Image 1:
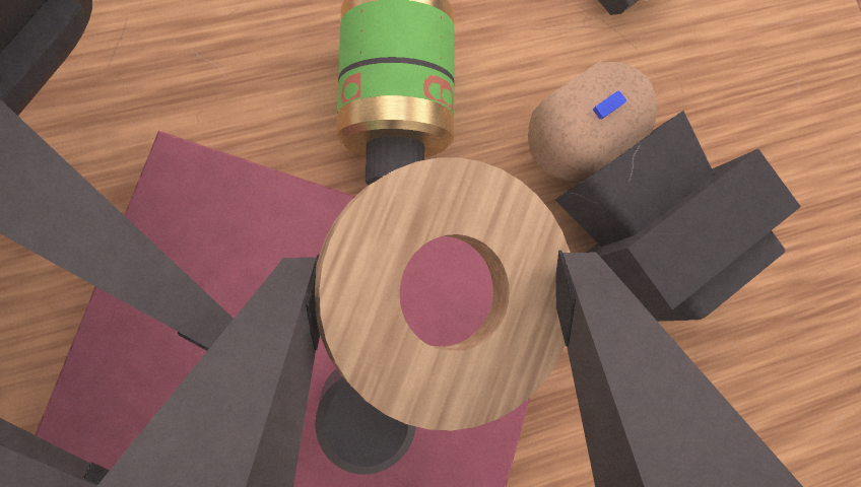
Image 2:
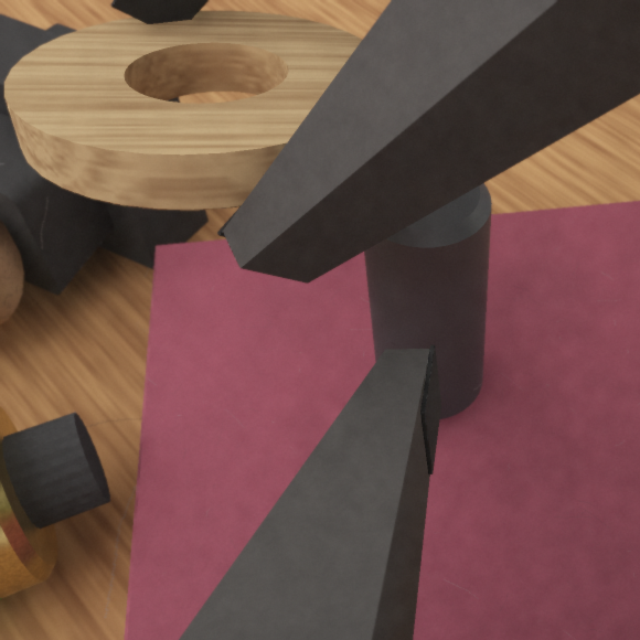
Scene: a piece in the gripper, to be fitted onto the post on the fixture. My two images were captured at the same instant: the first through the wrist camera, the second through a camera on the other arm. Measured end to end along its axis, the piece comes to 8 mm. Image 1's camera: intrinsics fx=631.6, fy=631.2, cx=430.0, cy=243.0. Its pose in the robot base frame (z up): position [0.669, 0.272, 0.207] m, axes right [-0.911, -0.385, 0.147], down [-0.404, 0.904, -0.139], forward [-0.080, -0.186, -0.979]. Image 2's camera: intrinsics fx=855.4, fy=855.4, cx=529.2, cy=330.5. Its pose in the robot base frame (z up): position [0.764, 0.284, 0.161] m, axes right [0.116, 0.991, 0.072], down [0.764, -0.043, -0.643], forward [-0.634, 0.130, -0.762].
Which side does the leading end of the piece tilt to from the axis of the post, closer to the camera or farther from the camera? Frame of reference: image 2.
Closer
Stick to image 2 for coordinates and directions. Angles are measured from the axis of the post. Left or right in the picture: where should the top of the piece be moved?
Left
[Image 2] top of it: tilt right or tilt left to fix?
left
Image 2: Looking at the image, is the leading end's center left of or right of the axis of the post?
Left
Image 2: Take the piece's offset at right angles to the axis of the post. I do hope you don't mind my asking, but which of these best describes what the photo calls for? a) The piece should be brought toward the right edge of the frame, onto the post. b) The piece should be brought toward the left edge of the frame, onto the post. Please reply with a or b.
a
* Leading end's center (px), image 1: (442, 291)
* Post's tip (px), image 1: (366, 423)
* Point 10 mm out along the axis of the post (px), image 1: (369, 430)
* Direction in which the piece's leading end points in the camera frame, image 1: [-0.31, 0.03, 0.95]
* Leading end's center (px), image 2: (216, 121)
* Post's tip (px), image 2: (425, 192)
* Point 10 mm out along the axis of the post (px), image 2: (424, 143)
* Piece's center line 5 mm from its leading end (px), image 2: (211, 90)
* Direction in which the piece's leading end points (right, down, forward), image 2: [-0.08, 0.78, 0.62]
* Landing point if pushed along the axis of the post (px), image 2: (232, 186)
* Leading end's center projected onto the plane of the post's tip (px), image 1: (433, 294)
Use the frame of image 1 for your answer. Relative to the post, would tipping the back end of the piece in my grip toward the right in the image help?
No
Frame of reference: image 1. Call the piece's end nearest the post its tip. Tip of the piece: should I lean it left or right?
Right.
